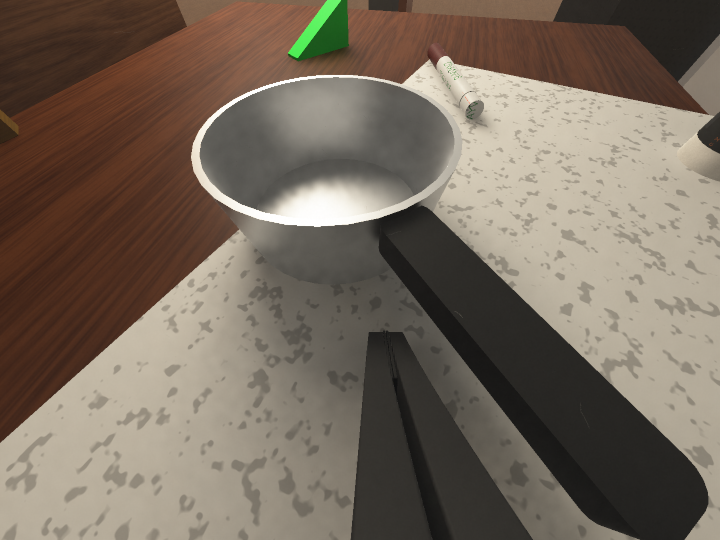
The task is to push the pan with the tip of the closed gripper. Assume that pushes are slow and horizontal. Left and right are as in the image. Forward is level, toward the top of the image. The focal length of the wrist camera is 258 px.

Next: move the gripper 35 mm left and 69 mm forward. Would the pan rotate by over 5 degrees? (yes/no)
yes

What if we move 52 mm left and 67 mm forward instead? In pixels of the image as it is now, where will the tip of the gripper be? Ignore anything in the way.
(287, 226)
